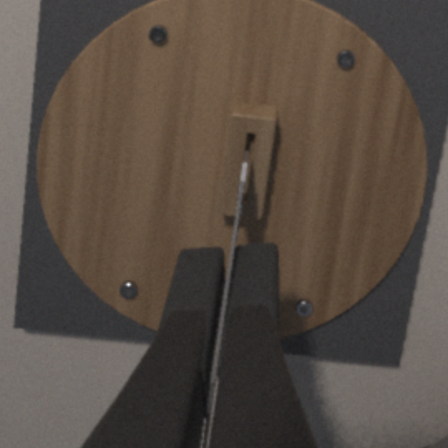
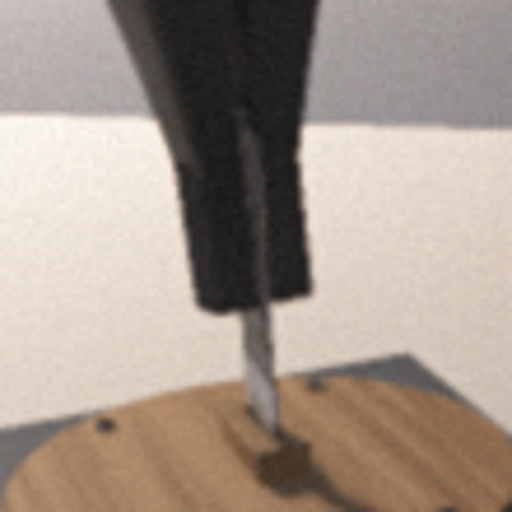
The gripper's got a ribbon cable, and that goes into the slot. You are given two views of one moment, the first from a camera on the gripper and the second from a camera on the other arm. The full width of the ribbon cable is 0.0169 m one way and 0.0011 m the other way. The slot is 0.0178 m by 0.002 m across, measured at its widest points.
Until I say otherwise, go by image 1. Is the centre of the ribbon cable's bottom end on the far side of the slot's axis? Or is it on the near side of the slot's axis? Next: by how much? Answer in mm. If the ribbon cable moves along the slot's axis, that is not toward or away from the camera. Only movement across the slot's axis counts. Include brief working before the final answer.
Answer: Image 1: tip at (243, 180), slot at (246, 168)
Image 2: tip at (263, 419), slot at (262, 422)
Let g be the gap along the axis, d the offset away from image 1's camera, and s the offset to the right in image 1
s ≈ -0.4 mm
In image 1 it looks 2.7 mm out along the axis: 0.52 g + 0.85 d = 2.7
In image 2 it looks 0.5 mm out along the axis: 0.93 g - 0.35 d + 0.1 s = 0.5
Solving: g = 1.4 mm, d = 2.3 mm
So: far side, 2.3 mm
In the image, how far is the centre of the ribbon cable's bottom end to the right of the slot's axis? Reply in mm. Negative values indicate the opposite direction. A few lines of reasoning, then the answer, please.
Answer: Tip at (243, 180), slot at (246, 168)
Gap along the axis ≈ 1.5 mm
Pushed straight in, it lands at (243, 176)
Its miss has a component of 1.7 px left
Scale that way ≈ 4.13 px/mm
Offset = 1.7 / 4.13 = 0.4 mm
So: -0.4
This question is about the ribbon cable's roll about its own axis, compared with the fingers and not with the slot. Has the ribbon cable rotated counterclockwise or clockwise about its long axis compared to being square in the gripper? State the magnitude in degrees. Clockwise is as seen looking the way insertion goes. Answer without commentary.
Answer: clockwise, 10°
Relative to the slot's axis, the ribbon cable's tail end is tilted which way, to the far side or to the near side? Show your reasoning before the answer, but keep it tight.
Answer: If it were straight, the ribbon cable would be seen about 32° from end-on
It's seen about 41° from end-on
Its tail end leans 41 - 32 = 9° to the far side, so its tip points to the near side
So: far side
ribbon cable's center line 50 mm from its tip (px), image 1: (210, 404)
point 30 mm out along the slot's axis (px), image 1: (235, 255)
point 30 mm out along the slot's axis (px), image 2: (243, 256)
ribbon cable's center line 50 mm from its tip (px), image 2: (240, 134)
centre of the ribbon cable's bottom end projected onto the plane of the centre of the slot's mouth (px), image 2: (264, 427)
